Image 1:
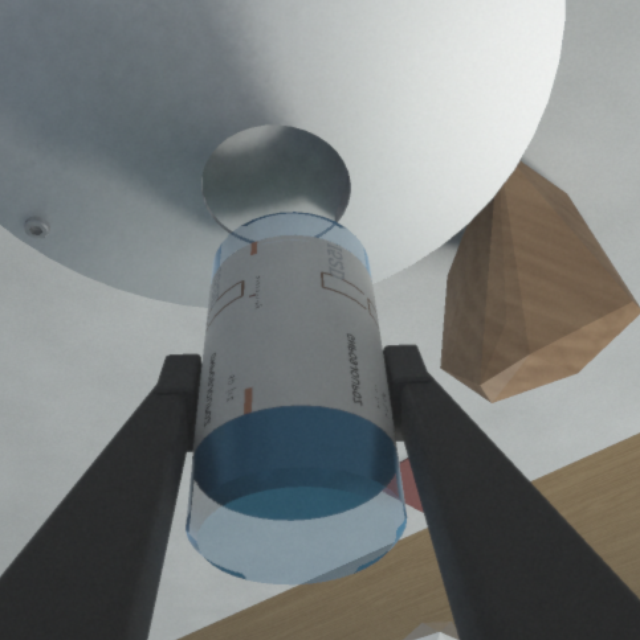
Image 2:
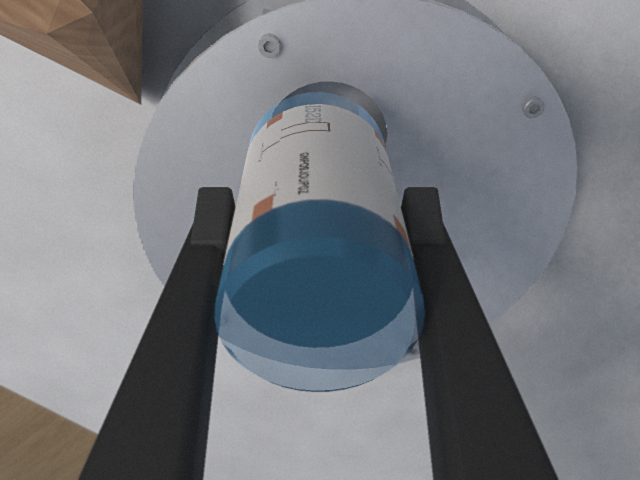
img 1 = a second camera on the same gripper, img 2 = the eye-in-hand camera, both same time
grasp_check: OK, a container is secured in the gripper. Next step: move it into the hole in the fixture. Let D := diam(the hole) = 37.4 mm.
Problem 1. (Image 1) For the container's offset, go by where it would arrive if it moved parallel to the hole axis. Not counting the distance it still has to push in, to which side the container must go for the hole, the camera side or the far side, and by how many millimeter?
To the camera side, 6 mm.
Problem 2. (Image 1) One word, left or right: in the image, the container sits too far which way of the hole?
right
